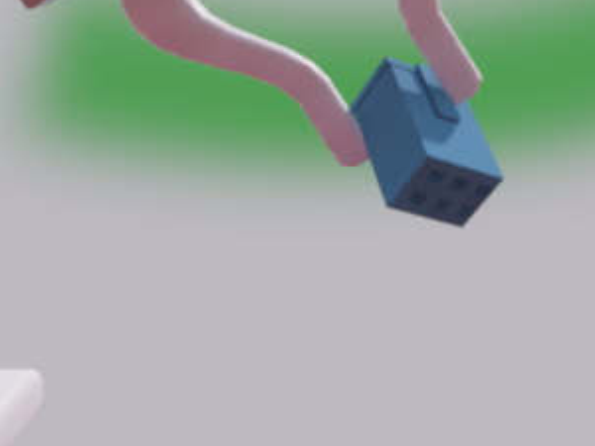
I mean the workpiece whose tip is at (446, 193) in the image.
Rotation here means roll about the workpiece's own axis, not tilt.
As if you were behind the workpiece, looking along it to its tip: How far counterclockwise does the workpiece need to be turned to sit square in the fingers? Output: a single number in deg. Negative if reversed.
28
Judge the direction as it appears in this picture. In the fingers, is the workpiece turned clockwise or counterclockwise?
counterclockwise
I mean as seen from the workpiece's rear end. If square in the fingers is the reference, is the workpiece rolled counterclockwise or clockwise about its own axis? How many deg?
clockwise, 28°
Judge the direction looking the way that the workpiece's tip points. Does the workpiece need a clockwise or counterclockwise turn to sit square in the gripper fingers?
counterclockwise
